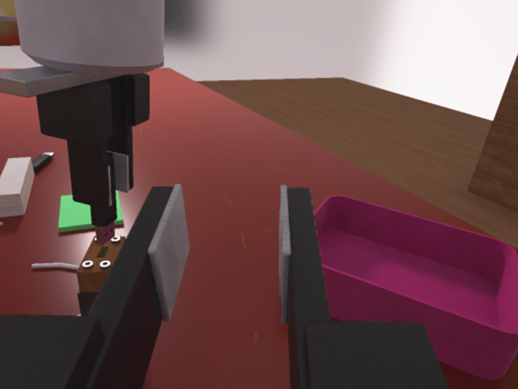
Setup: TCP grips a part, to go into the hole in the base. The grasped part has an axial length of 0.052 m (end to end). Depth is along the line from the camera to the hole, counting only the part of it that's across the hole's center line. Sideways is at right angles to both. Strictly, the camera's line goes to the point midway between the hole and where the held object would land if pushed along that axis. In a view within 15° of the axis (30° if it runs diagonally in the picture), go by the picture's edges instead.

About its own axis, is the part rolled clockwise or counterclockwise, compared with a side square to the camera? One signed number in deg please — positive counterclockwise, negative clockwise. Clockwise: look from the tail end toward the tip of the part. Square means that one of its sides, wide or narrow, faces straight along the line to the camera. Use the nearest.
-36

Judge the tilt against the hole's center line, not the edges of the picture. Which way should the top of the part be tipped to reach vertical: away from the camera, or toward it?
toward

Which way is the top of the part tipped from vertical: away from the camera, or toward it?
away

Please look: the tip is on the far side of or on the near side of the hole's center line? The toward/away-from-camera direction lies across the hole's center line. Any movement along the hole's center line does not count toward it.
Near side

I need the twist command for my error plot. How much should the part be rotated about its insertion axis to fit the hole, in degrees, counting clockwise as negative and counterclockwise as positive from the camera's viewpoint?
20°
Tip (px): (105, 240)
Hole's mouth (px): (102, 251)
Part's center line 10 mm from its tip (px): (104, 224)
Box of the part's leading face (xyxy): [96, 235, 115, 245]
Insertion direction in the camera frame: [-0.08, 0.89, 0.45]
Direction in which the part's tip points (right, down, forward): [-0.08, 0.94, 0.34]
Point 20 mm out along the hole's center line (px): (99, 224)
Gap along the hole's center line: 16 mm
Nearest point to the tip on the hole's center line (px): (100, 230)
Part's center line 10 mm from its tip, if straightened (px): (104, 225)
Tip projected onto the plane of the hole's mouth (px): (108, 261)
